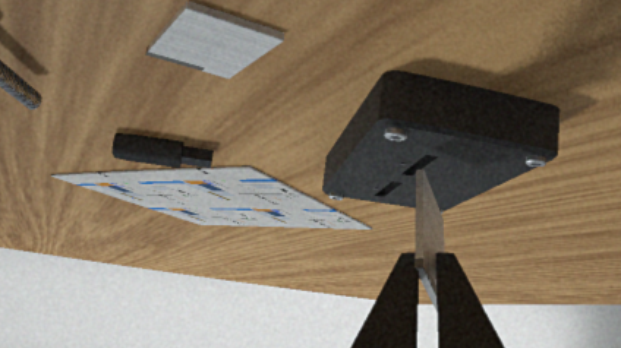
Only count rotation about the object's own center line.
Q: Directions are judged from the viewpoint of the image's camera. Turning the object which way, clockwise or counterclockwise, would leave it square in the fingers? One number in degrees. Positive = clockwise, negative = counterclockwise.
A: 14.2
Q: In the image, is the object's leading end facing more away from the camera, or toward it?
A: Away
